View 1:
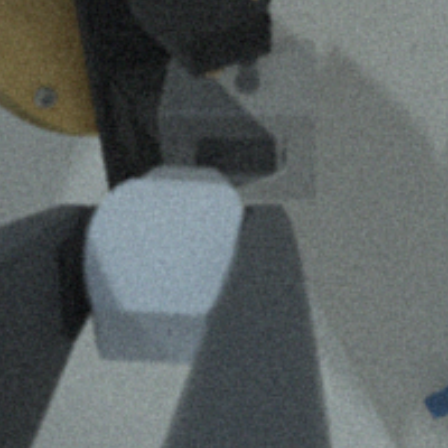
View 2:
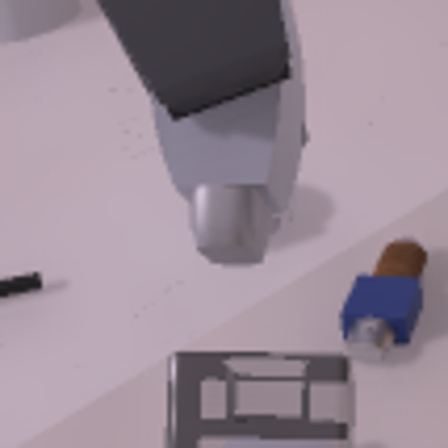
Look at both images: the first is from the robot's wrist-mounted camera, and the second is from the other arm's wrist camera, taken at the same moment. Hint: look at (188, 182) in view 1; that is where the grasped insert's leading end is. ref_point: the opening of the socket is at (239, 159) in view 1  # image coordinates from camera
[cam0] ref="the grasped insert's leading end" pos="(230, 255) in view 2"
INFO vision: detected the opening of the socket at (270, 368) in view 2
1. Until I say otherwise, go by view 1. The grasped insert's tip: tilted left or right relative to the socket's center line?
Right
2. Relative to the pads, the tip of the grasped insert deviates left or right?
Right
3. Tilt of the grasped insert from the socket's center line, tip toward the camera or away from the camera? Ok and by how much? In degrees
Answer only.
Away, 1°
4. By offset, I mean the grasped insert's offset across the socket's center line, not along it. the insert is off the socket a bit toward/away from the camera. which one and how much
toward, 2.7 mm
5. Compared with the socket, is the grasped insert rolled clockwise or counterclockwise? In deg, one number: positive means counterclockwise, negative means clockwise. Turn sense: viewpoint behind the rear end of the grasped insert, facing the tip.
-3
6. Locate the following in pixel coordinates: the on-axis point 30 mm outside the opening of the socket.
(226, 282)
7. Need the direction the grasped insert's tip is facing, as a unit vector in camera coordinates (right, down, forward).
[0.03, -0.64, 0.77]
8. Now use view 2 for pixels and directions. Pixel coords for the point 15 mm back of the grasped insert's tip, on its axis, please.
(231, 122)
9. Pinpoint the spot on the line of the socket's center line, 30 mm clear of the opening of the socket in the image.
(279, 114)
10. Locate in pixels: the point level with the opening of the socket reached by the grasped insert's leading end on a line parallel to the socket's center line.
(226, 358)
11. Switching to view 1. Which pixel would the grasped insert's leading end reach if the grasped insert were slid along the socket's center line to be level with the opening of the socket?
(195, 140)
